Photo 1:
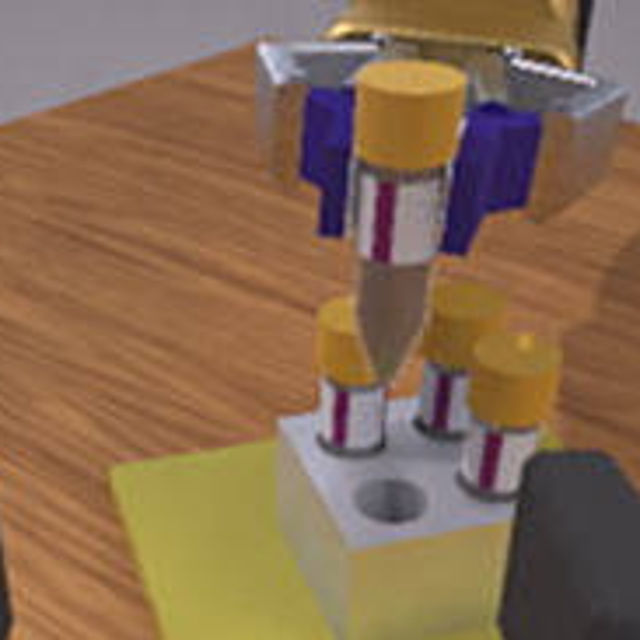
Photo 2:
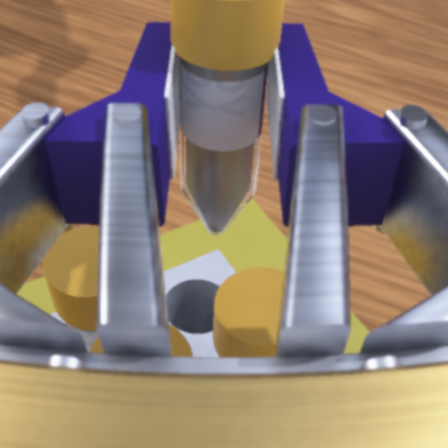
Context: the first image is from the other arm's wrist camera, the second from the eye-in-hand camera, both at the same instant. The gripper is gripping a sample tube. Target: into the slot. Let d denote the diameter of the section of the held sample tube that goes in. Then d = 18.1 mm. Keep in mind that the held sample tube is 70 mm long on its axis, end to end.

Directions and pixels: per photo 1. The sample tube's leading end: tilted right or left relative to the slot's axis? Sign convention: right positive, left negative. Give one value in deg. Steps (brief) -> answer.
Leading end at (383, 382)
50 mm back along its center line: (402, 176)
If it were straight, that would be at (402, 176)
The difference has a component of 0.0 px right
At about 4.73 px/mm, that's 0.0 / 4.73 = 0.0 mm
Its tail end leans asin(0.0 / 50) = 0° that way
Answer: 0
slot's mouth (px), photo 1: (390, 500)
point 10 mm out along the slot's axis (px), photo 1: (394, 469)
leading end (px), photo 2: (216, 229)
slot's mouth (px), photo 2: (197, 305)
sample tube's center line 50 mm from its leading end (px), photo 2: (224, 63)
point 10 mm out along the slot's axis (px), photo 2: (197, 286)
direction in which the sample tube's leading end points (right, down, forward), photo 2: [-0.05, 0.83, 0.55]
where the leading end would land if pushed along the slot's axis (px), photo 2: (212, 305)
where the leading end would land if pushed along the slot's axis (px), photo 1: (373, 498)
